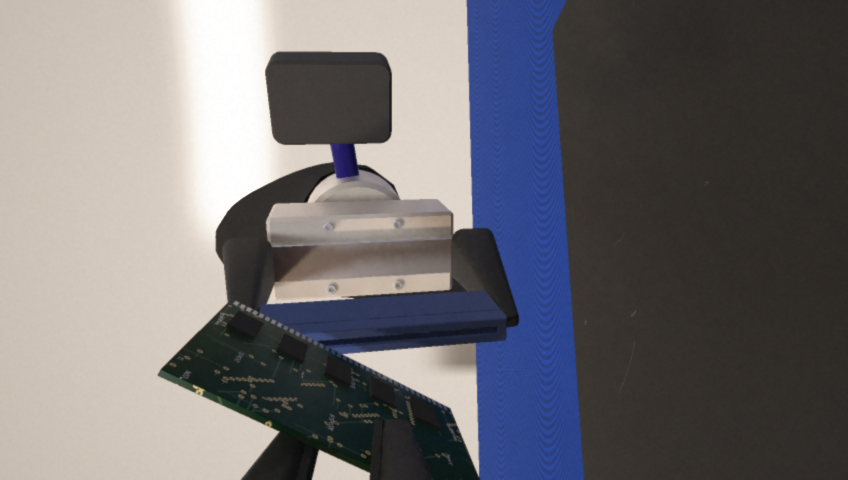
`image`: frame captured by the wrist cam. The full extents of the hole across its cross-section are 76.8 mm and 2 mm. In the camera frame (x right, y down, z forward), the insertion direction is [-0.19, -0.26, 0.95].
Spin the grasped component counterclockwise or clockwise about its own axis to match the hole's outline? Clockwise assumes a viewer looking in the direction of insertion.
Counterclockwise

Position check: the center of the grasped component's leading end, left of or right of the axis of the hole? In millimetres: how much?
Left, 13.7 mm

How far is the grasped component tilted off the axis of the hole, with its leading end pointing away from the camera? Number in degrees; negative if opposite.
8.7

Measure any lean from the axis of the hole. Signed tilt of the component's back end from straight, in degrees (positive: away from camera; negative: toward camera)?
-8.7°

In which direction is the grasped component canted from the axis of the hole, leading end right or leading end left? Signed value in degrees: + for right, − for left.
1.8

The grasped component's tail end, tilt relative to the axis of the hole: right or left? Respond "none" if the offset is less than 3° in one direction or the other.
none

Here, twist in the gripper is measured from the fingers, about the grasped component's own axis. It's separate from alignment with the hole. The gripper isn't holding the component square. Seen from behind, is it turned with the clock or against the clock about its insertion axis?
It's turned with the clock.

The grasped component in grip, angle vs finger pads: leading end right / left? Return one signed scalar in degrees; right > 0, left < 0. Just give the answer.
-5.4

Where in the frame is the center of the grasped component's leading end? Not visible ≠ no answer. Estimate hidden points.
[344, 357]

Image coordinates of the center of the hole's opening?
[385, 339]

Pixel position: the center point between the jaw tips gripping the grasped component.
[348, 428]

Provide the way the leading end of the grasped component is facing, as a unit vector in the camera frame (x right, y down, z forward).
[-0.14, -0.12, 0.98]

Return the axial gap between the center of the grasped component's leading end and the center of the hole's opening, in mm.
7.3 mm

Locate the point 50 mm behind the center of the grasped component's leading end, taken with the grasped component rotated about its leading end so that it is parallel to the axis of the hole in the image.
[352, 464]

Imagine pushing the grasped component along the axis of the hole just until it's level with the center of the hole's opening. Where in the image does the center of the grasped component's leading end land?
[343, 347]
